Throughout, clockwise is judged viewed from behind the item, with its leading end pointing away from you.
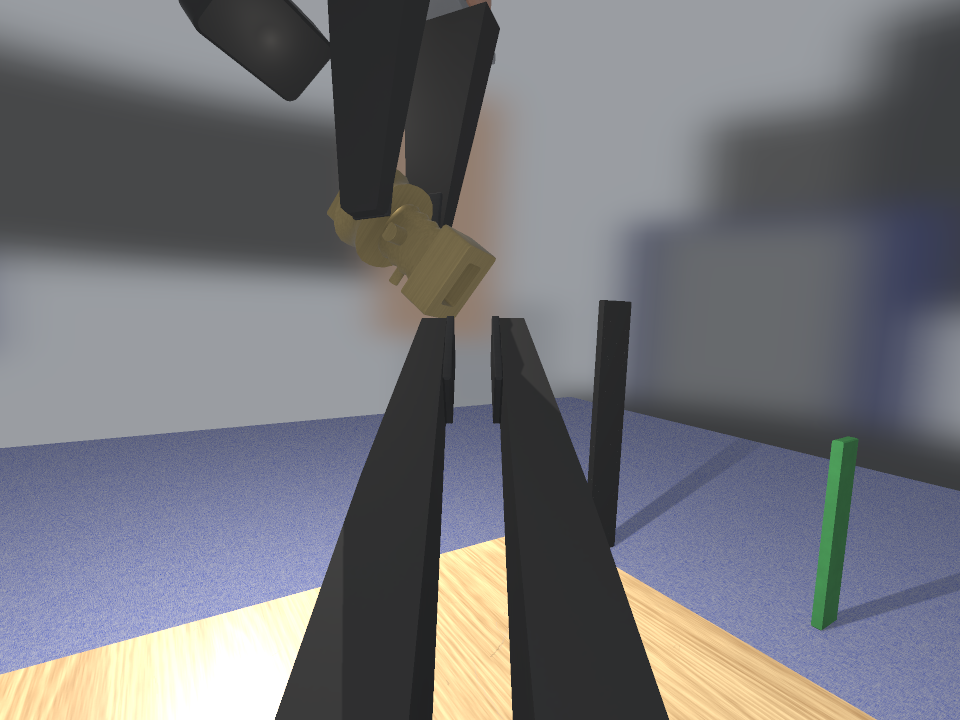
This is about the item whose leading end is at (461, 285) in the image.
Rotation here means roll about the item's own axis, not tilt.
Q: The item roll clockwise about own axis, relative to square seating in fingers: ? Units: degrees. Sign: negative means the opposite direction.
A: 6.0
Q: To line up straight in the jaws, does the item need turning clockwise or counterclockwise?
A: counterclockwise
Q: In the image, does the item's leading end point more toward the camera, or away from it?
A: toward
